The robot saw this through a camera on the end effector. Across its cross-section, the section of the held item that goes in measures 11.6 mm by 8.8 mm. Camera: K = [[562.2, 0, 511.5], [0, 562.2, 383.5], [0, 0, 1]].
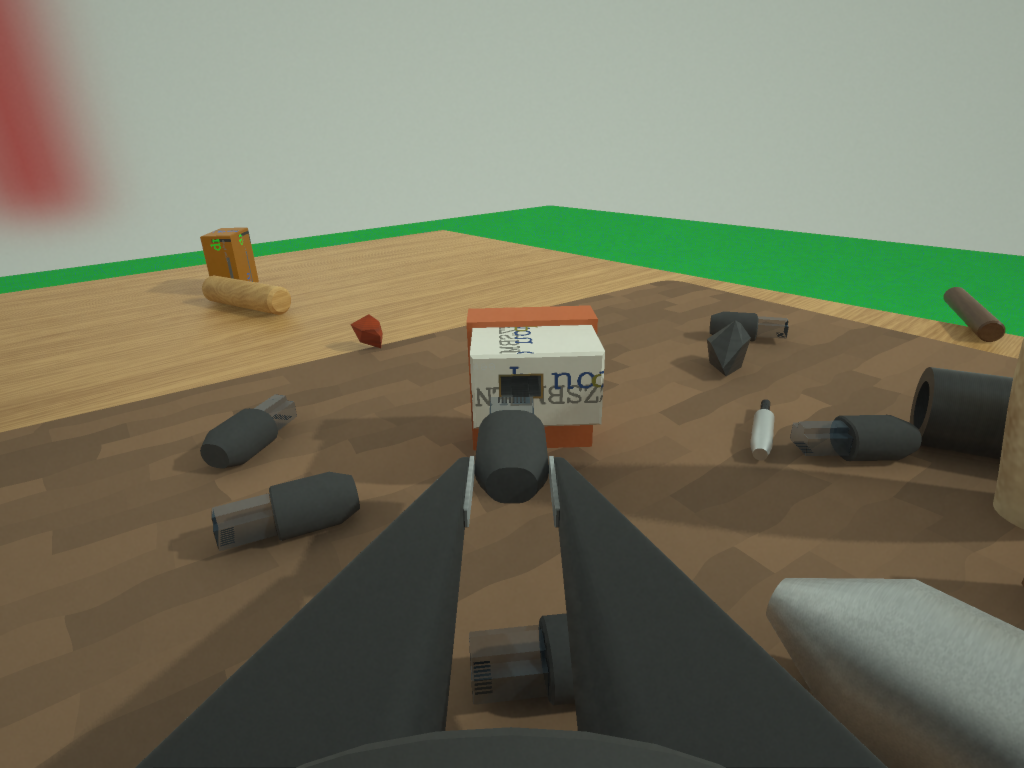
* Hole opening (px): (521, 386)
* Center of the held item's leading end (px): (511, 407)
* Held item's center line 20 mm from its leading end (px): (511, 443)
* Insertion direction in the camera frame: [-0.03, -0.41, 0.91]
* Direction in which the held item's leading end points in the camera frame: [0.00, -0.41, 0.91]
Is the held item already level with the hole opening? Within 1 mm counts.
No
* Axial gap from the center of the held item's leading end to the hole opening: 11.4 mm
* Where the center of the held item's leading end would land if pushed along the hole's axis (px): (510, 389)
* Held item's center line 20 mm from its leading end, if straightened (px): (514, 443)
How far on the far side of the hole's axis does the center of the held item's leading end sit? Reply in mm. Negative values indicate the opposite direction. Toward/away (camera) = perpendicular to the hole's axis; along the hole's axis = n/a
0.8
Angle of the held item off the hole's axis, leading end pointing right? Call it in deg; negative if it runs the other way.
2
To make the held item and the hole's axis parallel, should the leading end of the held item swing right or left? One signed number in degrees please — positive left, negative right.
2
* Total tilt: 2°
